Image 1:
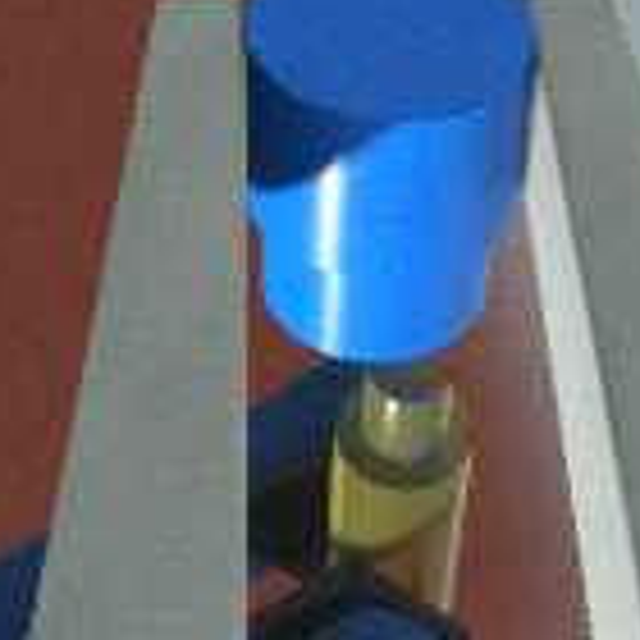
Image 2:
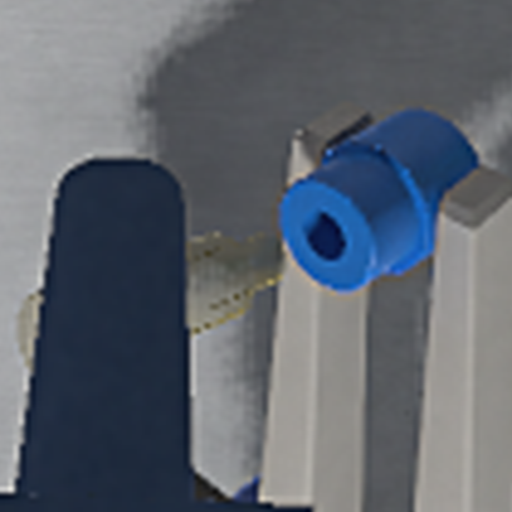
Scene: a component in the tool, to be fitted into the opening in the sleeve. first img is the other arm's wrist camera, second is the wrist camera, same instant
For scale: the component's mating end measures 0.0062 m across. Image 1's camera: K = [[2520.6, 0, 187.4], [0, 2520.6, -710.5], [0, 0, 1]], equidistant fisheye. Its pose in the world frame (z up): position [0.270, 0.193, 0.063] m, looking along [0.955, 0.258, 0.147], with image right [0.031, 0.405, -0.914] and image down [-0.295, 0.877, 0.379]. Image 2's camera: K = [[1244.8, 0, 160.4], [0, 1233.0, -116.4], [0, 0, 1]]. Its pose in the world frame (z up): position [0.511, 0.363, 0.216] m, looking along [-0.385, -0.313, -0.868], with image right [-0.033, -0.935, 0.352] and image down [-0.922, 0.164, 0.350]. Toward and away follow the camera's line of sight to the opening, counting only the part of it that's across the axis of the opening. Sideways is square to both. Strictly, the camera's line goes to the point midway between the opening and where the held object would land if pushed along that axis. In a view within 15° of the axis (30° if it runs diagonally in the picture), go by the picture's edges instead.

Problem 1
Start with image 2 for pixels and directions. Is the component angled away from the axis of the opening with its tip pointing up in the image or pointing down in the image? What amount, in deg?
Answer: 7 degrees down
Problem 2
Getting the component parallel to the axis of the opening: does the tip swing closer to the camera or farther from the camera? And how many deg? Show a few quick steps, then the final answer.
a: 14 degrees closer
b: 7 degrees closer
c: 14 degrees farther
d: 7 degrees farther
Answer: Tip at [269, 257]
10 mm back along its center line: [216, 277]
If it were straight, that would be at [215, 290]
The difference has a component of 6.3 px closer to the camera
At about 5.12 px/mm, that's 6.3 / 5.12 = 1.2 mm
Its rear end leans asin(1.2 / 10) = 7° that way, so its tip points farther from the camera
Answer: b
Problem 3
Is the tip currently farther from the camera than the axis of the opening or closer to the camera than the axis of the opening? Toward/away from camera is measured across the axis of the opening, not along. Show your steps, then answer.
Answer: Image 2: tip at [269, 257], opening at [323, 235]
Image 1: tip at [410, 368], opening at [374, 285]
Let g be the gap along the axis, d the offset away from image 2's camera, and s the offset downward in image 2
s ≈ -1.2 mm
In image 2 it looks 7.3 mm out along the axis: 0.73 g + 0.68 d = 7.3
In image 1 it looks 2.9 mm across the axis (right is positive): 0.71 d - 0.7 s = 2.9
Solving: g = 7.3 mm, d = 2.9 mm
Answer: Farther
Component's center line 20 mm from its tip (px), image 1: [397, 504]
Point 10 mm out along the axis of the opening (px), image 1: [368, 379]
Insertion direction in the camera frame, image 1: [0.00, -0.92, -0.40]
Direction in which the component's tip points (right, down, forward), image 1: [-0.02, -0.84, -0.55]
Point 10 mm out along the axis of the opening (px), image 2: [273, 266]
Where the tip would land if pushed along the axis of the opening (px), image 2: [305, 235]
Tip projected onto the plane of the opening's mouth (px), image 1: [416, 299]
